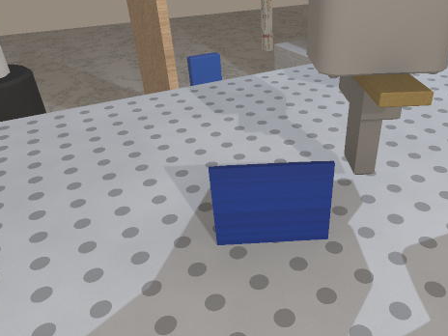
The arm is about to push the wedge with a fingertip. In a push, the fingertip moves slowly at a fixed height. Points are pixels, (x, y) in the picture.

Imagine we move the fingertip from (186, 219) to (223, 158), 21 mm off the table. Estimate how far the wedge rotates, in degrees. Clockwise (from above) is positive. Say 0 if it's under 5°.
9
